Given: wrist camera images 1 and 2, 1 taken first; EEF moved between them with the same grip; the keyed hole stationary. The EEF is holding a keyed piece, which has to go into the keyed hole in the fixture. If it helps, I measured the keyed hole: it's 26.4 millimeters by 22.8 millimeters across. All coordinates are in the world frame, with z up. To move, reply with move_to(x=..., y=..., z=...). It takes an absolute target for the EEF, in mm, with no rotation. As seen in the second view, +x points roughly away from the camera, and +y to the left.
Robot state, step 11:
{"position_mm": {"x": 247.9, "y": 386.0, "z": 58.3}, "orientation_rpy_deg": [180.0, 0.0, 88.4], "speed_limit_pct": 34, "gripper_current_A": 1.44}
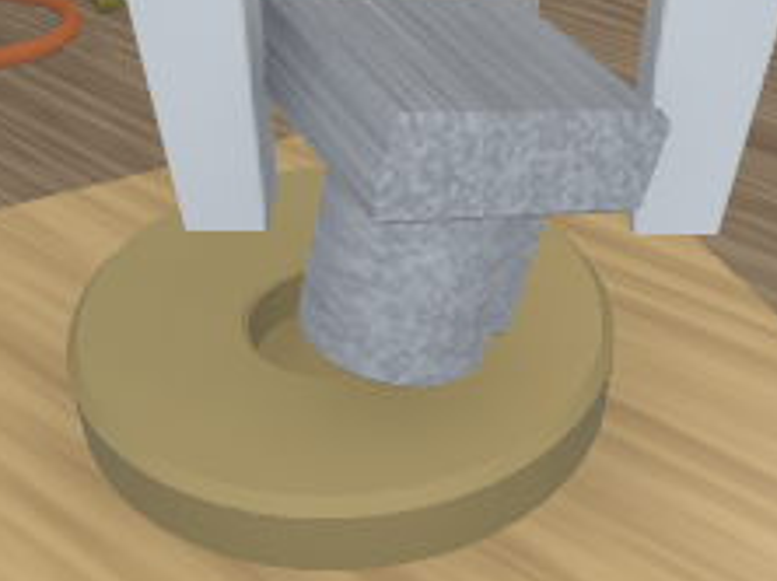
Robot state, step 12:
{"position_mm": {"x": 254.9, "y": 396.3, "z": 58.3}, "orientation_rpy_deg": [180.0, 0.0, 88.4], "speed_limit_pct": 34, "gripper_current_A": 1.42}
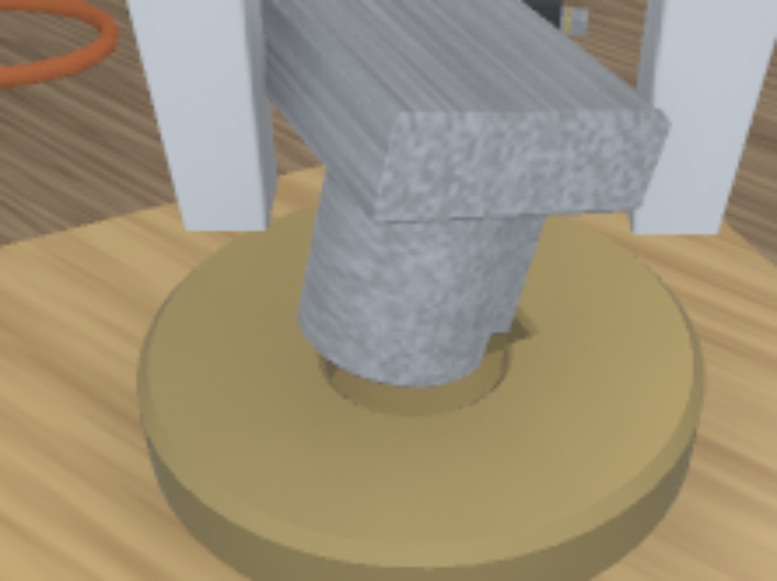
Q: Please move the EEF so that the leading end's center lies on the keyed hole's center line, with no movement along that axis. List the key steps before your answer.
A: Now at {"x": 254.9, "y": 396.3, "z": 58.3}
Move by {"x": 5.4, "y": -2.8, "z": 0.0}
x: 254.9 + 5.4 = 260.3
y: 396.3 - 2.8 = 393.5
z: 58.3 + 0.0 = 58.3
Answer: move_to(x=260.3, y=393.5, z=58.3)

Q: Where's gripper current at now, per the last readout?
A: 1.42 A

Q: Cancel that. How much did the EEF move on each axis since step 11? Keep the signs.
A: {"x": 7.0, "y": 10.3, "z": 0.0}

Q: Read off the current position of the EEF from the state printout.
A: {"x": 254.9, "y": 396.3, "z": 58.3}

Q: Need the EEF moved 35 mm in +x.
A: move_to(x=289.9, y=396.3, z=58.3)
